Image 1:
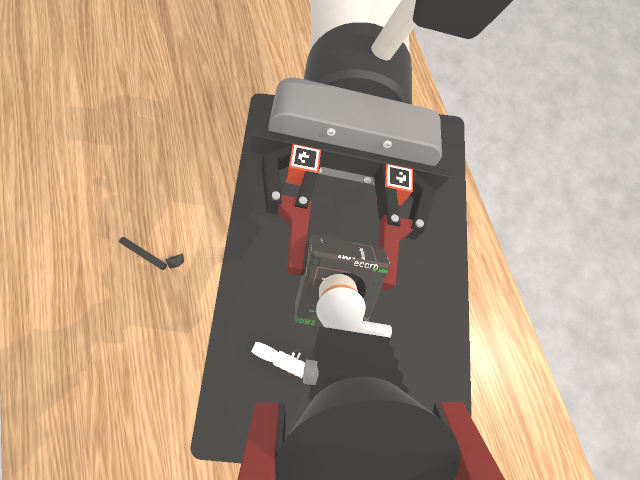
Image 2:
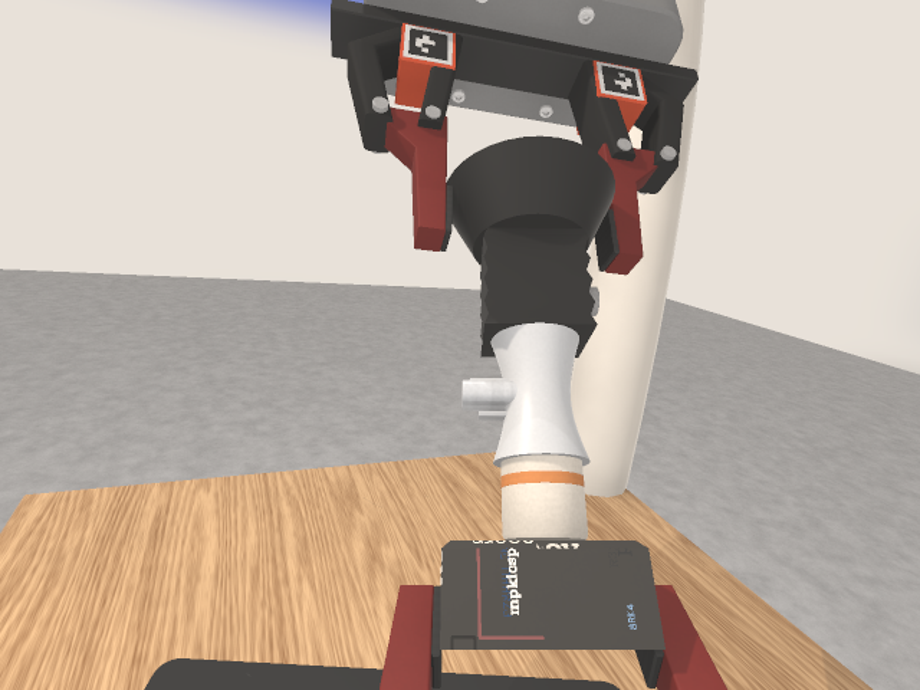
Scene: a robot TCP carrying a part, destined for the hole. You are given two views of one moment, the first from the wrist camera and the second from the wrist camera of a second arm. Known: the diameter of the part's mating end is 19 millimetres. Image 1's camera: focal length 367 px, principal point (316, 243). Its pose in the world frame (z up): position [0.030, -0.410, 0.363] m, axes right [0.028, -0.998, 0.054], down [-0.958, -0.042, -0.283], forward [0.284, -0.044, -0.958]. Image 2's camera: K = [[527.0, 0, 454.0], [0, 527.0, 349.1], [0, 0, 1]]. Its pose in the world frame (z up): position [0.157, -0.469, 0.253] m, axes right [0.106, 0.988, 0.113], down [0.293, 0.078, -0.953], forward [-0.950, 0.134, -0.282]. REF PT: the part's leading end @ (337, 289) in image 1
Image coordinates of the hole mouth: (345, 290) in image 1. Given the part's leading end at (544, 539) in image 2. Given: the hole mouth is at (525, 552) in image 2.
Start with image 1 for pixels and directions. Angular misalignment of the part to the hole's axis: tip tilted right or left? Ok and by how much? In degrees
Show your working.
Tip at (337, 289)
50 mm back along its center line: (349, 358)
If it were straight, that would be at (347, 368)
The difference has a component of 3.1 px right
At about 2.65 px/mm, that's 3.1 / 2.65 = 1.2 mm
Its tail end leans asin(1.2 / 50) = 1° that way, so its tip points left
So: Left, 1°
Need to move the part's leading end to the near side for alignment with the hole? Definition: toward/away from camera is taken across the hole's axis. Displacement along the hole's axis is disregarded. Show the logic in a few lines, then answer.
Image 1: tip at (337, 289), hole at (345, 290)
Image 2: tip at (544, 539), hole at (525, 552)
Let g be the gap along the axis, d the offset away from image 1's camera, and s the offset to the right in image 1
s ≈ -3.6 mm
In image 1 it looks -0.9 mm out along the axis: 0.6 g + 0.8 d + 0.01 s = -0.9
In image 2 it looks 2.6 mm out along the axis: 0.99 g - 0.11 d + 0.06 s = 2.6
Solving: g = 2.5 mm, d = -3.0 mm
So: No
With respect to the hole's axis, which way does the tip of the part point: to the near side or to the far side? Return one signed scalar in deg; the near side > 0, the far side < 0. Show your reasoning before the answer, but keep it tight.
Tip at (337, 289)
50 mm back along its center line: (349, 358)
If it were straight, that would be at (347, 368)
The difference has a component of 9.2 px to the near side
At about 1.89 px/mm, that's 9.2 / 1.89 = 4.9 mm
Its tail end leans asin(4.9 / 50) = 6° that way, so its tip points to the far side
So: -6
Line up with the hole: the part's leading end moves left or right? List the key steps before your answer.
Tip at (337, 289), hole at (345, 290)
Gap along the axis ≈ 2.5 mm
Pushed straight in, it lands at (337, 286)
Its miss has a component of 7.1 px left
Scale that way ≈ 1.97 px/mm
Offset = 7.1 / 1.97 = 3.6 mm
So: Right
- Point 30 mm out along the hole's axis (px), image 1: (351, 331)
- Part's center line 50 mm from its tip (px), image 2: (534, 335)
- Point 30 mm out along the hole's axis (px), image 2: (517, 425)
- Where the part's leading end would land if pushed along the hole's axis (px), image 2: (545, 551)
